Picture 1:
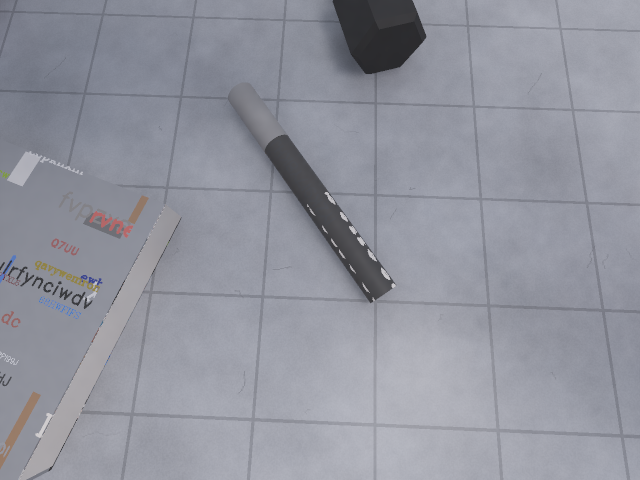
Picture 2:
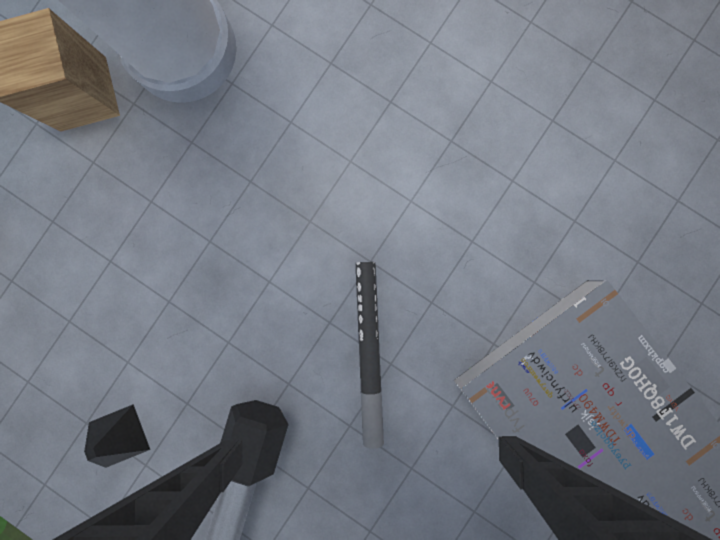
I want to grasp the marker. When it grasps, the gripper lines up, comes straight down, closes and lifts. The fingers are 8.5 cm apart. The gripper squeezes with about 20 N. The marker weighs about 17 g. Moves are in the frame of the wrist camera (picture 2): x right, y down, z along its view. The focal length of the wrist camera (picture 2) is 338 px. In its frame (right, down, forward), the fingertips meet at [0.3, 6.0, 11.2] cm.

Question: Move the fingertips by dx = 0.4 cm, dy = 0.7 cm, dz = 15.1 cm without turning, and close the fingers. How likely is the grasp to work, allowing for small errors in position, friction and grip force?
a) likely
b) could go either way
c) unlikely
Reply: a

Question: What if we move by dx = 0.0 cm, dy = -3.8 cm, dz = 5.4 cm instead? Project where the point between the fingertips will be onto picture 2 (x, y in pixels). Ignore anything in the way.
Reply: [366, 315]

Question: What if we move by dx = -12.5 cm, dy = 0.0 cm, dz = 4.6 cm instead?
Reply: [100, 397]

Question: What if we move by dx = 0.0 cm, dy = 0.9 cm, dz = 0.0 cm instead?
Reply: [368, 475]

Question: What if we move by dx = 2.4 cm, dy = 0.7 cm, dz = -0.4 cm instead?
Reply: [444, 479]

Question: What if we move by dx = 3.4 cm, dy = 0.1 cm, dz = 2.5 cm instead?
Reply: [451, 419]

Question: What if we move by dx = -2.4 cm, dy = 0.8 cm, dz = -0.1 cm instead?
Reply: [296, 475]

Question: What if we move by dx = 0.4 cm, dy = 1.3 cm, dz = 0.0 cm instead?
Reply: [381, 488]
